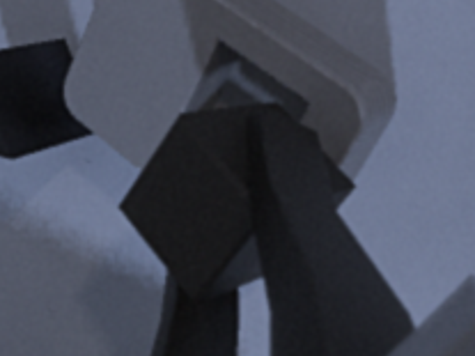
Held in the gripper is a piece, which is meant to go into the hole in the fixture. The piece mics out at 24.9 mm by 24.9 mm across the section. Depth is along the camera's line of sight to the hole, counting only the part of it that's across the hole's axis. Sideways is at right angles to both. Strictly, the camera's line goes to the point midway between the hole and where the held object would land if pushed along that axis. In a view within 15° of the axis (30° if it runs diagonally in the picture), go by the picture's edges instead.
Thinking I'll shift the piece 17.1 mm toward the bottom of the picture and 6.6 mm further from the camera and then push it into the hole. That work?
No. That move goes the wrong way. Tilt the piece's back end 7.5 degrees toward the bottom of the picture and 2.2 degrees nearer to the camera, pivoting on its leading end. Roll it 7.4 degrees anticlockwise, as seen from its back end. Shift the piece 17.1 mm toward the top of the picture and 6.6 mm further from the camera. Then slide it straight in.
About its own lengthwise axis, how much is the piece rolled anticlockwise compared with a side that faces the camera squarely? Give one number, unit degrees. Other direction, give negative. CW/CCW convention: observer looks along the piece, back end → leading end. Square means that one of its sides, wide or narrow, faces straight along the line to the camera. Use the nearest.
31.5
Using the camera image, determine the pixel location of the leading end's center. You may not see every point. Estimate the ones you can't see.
(285,184)
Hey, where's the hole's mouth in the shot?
(237,119)
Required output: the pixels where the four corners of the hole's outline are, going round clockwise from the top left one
(217,39), (308,104), (257,197), (173,132)
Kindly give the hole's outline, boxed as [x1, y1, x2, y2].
[173, 39, 308, 197]
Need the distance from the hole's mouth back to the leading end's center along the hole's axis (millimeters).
4.1 mm
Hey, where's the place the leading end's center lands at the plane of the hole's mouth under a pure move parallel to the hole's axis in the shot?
(293,179)
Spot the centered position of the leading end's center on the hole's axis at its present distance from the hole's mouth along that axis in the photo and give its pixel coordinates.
(227,122)
